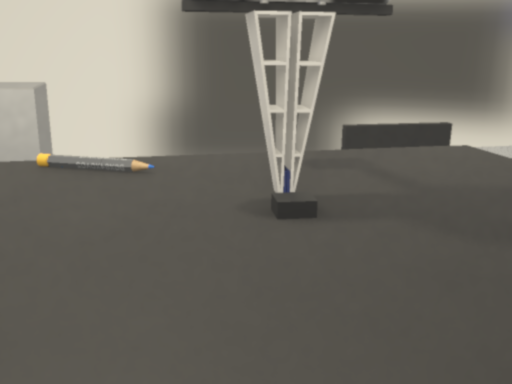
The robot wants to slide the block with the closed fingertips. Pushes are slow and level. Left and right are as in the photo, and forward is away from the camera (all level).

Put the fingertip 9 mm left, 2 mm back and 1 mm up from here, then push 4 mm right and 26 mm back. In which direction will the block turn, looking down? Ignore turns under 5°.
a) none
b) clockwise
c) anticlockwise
c
